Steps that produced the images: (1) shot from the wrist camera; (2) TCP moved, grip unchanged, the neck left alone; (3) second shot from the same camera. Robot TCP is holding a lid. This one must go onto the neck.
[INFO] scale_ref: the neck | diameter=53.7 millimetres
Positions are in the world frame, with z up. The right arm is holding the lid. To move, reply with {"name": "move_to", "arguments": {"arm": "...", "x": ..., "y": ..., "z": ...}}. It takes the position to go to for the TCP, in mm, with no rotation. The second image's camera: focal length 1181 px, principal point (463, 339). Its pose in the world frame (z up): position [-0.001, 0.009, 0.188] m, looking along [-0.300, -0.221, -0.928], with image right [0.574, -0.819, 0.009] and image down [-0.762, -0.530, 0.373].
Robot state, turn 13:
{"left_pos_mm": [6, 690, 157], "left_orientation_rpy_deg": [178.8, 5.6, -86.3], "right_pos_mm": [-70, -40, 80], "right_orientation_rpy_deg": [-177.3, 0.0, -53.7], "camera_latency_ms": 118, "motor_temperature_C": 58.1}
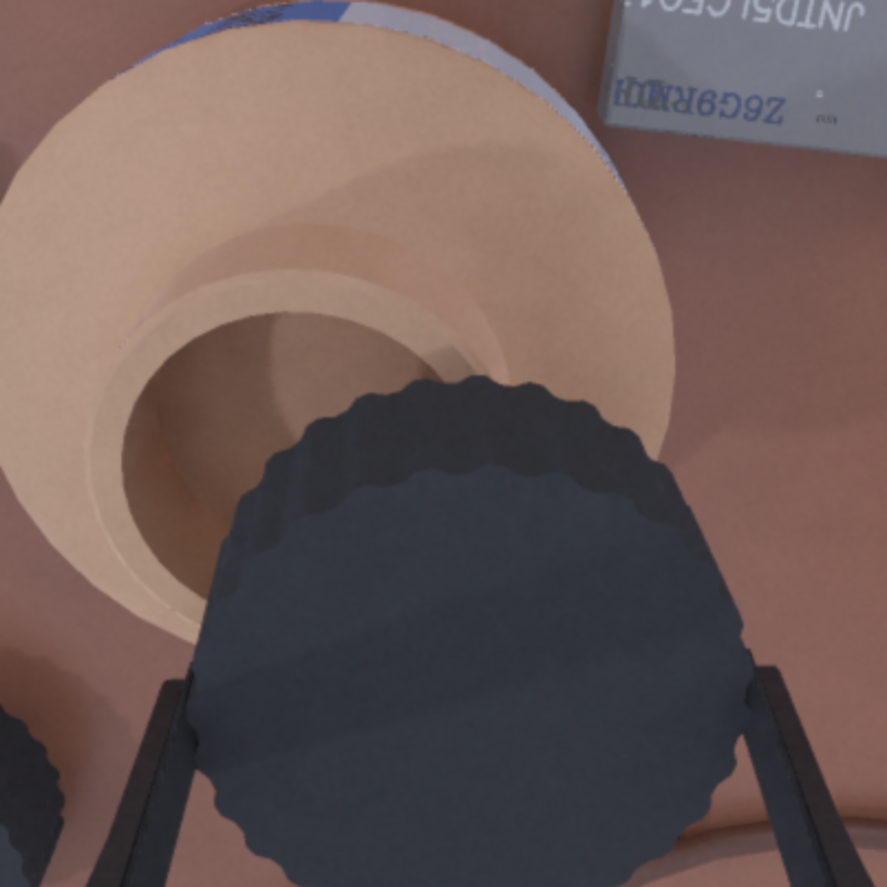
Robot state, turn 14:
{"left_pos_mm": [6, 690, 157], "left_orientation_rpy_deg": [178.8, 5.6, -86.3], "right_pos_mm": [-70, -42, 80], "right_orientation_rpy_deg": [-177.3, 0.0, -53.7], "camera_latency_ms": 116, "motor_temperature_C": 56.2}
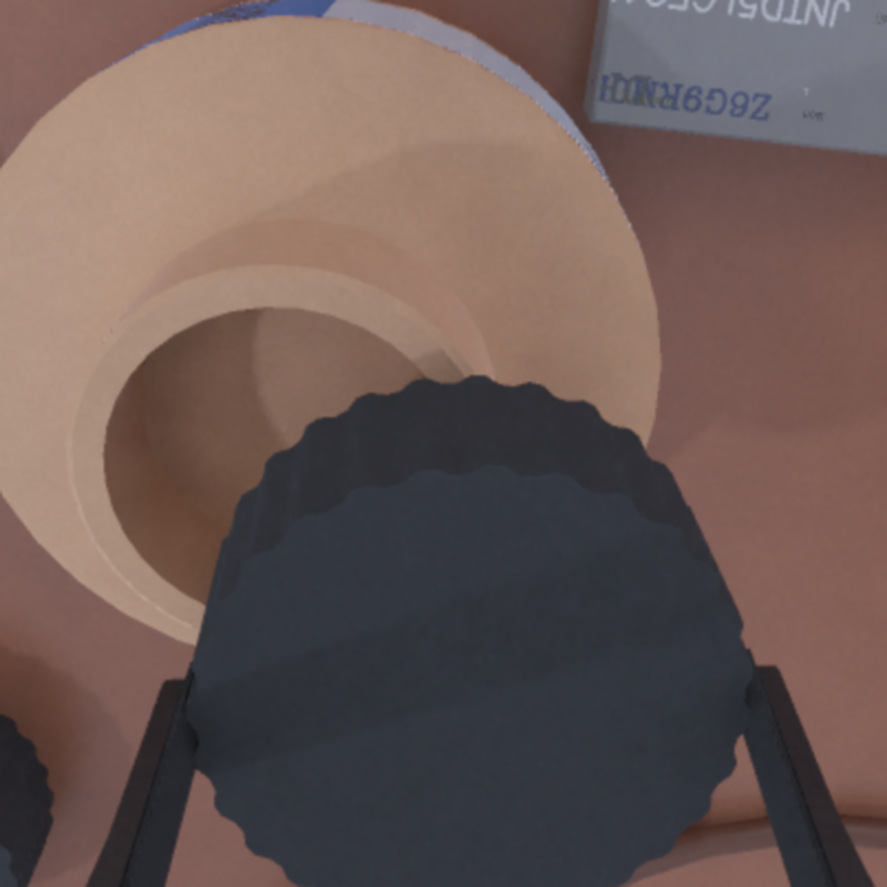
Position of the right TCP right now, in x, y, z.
[-70, -42, 80]
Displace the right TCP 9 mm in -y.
{"name": "move_to", "arguments": {"arm": "right", "x": -70, "y": -51, "z": 80}}
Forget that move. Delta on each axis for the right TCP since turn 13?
[0, -2, 0]
